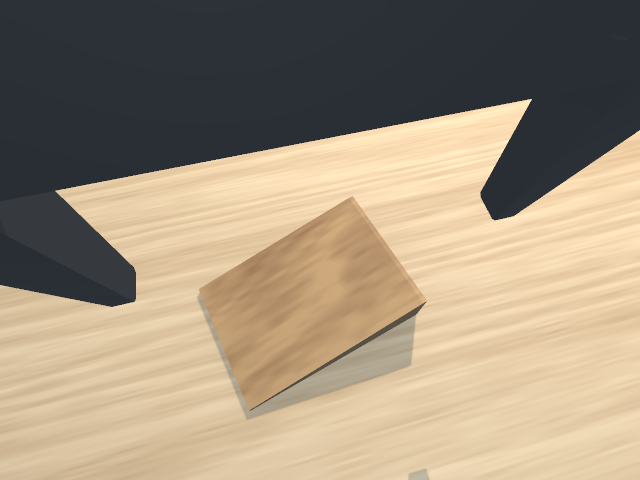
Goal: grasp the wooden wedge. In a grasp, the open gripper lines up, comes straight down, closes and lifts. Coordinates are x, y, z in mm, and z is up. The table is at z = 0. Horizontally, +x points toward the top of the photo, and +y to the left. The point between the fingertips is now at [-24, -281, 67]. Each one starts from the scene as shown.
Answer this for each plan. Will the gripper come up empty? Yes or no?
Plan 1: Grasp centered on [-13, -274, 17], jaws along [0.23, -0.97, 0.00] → Yes
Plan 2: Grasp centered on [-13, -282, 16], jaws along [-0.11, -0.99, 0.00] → Yes
